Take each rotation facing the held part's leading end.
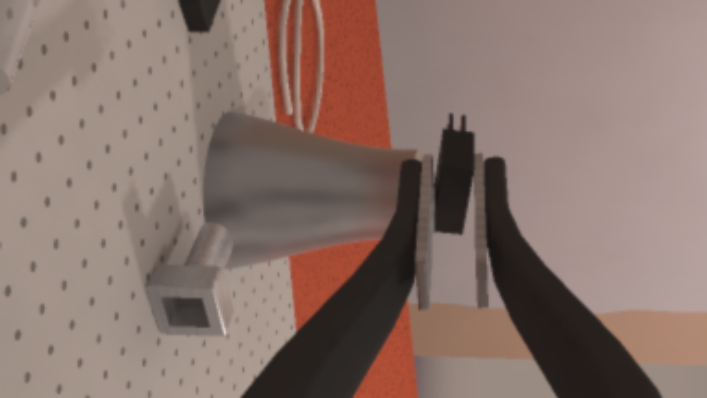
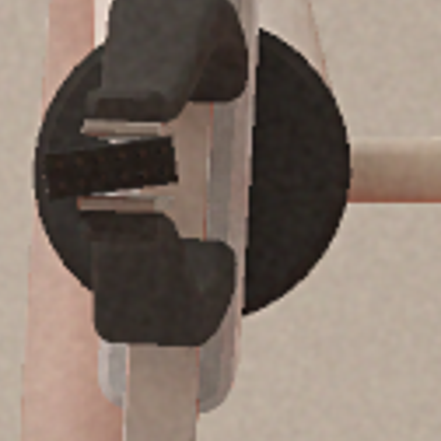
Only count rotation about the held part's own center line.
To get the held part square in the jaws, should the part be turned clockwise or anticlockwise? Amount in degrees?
10 deg clockwise

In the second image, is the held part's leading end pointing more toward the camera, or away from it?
toward

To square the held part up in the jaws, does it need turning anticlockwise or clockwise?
clockwise
